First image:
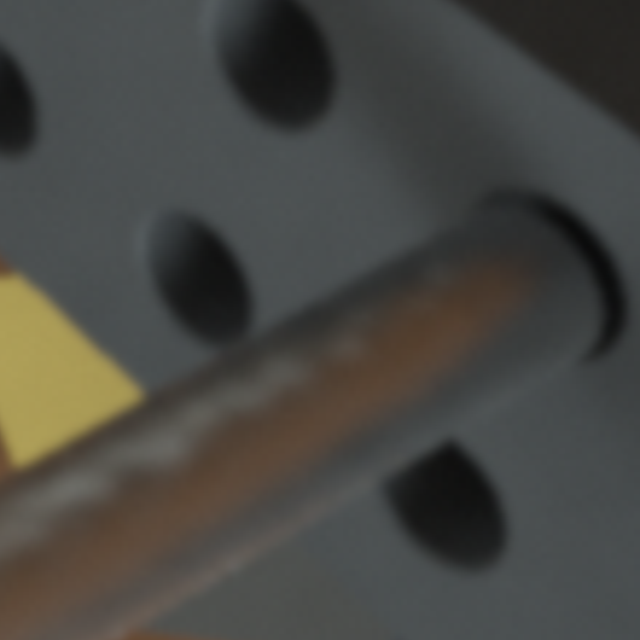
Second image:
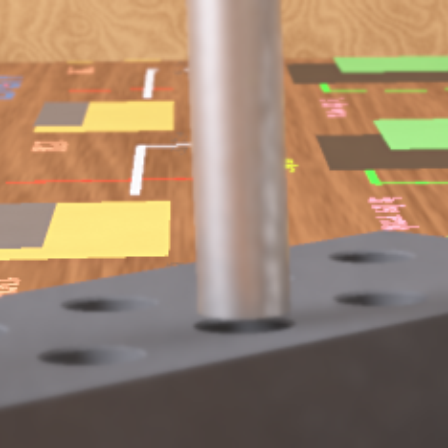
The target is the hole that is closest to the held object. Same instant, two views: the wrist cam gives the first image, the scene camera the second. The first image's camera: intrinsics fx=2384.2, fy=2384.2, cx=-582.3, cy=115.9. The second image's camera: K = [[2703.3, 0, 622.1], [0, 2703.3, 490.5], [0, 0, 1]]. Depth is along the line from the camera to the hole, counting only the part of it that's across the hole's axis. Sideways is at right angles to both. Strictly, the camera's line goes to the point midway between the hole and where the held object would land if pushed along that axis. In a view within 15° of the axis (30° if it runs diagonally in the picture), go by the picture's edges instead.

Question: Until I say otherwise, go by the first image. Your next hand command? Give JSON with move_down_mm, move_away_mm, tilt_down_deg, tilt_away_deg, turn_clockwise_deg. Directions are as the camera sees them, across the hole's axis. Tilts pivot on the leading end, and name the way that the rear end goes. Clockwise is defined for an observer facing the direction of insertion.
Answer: {"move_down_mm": 0.0, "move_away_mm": 0.1, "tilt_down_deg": 0, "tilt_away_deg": 0, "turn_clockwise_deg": 0}
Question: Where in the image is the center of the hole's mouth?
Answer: (542, 274)
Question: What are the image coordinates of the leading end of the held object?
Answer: (524, 284)
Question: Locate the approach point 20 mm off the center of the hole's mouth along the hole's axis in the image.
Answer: (241, 450)
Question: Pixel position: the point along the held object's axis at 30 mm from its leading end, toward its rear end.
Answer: (53, 559)
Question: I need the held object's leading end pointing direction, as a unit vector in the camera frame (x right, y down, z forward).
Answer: [0.86, -0.38, 0.35]
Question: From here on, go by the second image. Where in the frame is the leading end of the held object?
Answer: (244, 310)
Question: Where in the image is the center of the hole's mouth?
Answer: (244, 324)
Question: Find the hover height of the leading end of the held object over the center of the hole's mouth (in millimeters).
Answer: 1.3 mm
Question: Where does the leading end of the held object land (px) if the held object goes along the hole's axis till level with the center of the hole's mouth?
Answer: (245, 325)
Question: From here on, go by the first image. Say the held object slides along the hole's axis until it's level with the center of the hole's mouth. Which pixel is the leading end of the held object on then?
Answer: (543, 273)
